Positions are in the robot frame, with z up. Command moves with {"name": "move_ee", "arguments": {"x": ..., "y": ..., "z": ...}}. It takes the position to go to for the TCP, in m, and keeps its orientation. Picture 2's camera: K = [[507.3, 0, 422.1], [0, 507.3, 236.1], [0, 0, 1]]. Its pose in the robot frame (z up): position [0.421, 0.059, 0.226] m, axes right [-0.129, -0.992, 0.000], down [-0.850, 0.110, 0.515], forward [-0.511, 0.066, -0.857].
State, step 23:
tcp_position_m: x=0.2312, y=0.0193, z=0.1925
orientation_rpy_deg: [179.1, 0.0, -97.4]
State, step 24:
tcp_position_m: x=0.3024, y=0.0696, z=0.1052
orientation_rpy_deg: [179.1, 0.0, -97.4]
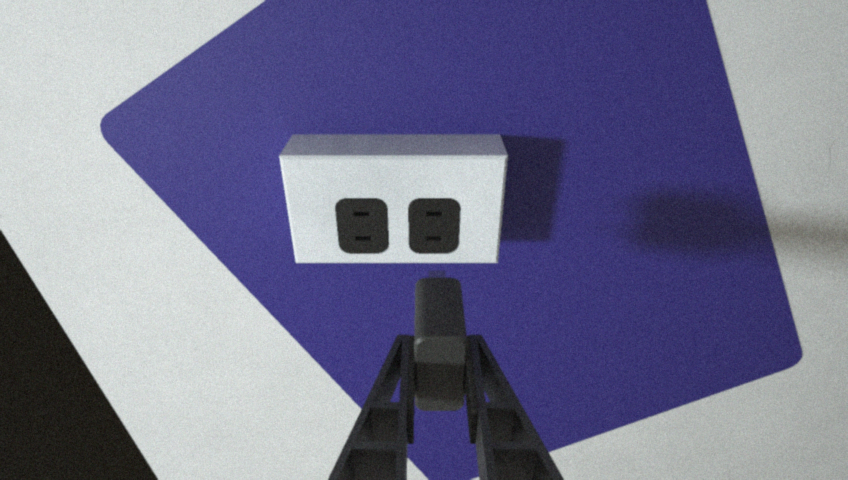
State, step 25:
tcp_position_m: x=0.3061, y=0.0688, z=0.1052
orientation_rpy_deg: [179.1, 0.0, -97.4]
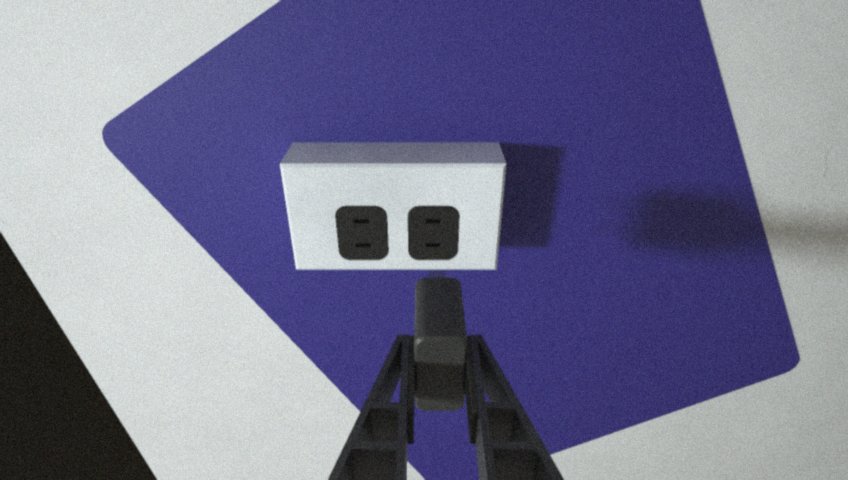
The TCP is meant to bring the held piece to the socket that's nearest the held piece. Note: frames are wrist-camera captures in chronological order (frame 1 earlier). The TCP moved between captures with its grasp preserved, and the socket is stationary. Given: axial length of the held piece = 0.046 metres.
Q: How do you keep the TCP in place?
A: {"name": "move_ee", "arguments": {"x": 0.3061, "y": 0.0688, "z": 0.1052}}
